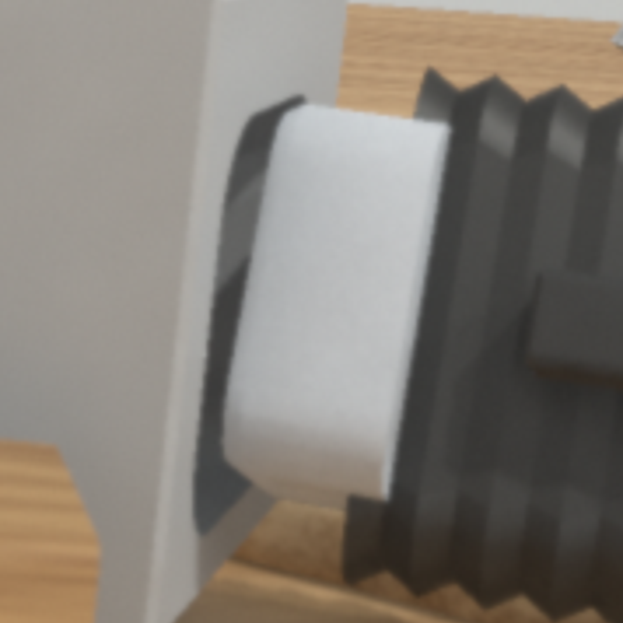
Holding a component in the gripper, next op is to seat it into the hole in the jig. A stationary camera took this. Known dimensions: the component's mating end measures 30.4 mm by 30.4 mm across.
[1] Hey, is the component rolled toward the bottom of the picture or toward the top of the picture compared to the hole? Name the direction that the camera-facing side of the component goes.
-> Up
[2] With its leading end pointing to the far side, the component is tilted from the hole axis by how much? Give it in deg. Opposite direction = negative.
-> -1
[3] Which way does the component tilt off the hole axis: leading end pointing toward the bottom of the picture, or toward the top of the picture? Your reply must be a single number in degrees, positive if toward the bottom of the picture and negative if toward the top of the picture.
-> 0
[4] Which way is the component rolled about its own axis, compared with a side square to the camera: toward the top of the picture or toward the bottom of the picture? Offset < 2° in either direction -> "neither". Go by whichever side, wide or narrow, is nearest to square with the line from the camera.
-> Up
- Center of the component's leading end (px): [275, 304]
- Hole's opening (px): [254, 306]
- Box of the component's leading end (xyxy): [215, 97, 326, 493]
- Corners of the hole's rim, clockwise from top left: [231, 123], [316, 85], [274, 462], [183, 559]
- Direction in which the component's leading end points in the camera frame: [-0.96, -0.13, 0.23]
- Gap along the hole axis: 1.6 mm
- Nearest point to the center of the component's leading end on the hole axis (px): [273, 309]
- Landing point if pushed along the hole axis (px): [256, 301]
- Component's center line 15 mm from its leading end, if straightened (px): [451, 331]
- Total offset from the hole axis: 0.7 mm
